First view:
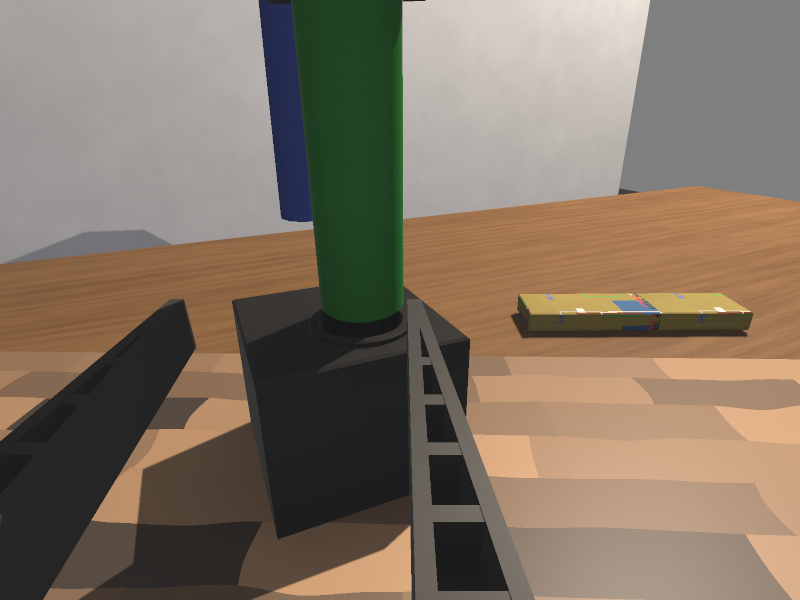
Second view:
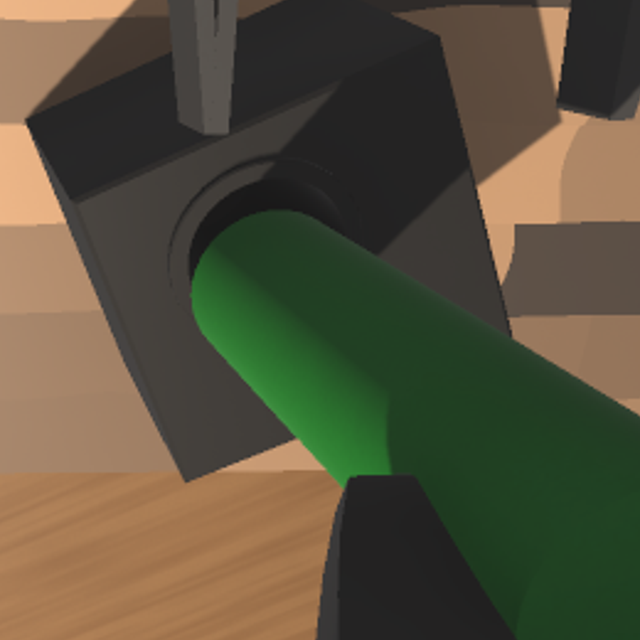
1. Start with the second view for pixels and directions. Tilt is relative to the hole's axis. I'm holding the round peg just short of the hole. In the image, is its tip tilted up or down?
Down
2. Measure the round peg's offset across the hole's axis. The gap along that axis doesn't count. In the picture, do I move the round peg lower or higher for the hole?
Move it higher in the picture.
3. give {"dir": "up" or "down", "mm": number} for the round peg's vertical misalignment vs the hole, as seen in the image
{"dir": "down", "mm": 4}
